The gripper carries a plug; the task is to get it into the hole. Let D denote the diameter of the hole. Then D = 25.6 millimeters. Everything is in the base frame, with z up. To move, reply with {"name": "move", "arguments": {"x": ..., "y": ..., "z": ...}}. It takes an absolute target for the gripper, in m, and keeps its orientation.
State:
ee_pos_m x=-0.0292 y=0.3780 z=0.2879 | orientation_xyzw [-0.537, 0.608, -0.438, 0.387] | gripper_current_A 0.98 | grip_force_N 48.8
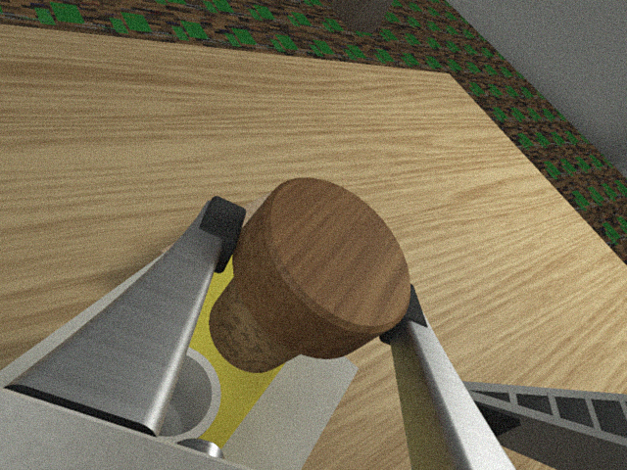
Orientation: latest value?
[-0.537, 0.608, -0.438, 0.387]
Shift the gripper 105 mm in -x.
{"name": "move", "arguments": {"x": -0.1342, "y": 0.3780, "z": 0.2879}}
